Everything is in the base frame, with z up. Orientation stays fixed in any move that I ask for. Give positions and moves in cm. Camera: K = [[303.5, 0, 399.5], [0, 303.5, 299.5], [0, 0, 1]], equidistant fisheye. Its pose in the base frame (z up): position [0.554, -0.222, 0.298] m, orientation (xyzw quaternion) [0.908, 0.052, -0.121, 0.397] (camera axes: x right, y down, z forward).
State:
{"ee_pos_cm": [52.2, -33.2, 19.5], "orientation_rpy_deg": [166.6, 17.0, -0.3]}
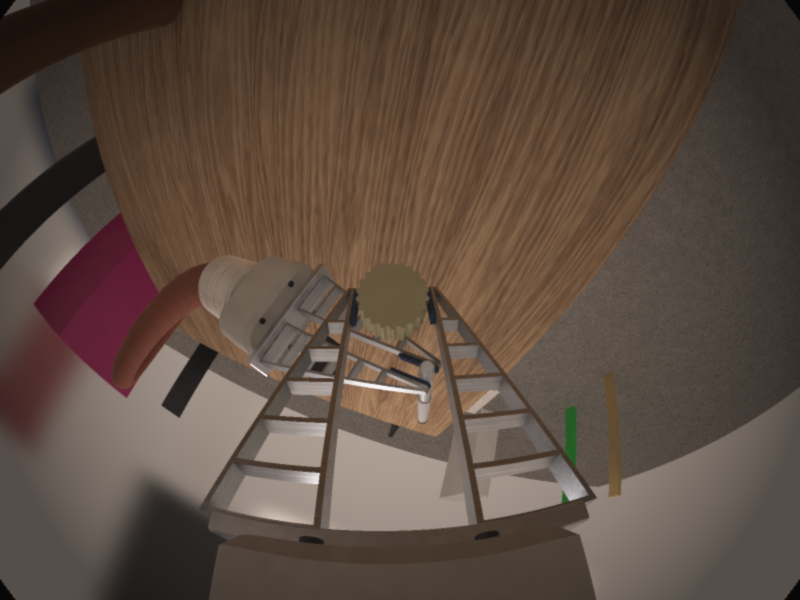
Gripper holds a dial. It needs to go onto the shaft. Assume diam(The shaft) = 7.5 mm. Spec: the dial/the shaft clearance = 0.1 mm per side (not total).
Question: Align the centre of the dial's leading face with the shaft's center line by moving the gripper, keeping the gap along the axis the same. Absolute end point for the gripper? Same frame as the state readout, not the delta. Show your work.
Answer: Now at [52.2, -33.2, 19.5]
Move by [2.4, -0.5, 2.3]
x: 52.2 + 2.4 = 54.6
y: -33.2 - 0.5 = -33.7
z: 19.5 + 2.3 = 21.8
Final answer: [54.6, -33.7, 21.8]
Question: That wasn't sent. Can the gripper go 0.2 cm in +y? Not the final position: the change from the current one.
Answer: [0.0, 0.2, 0.0]
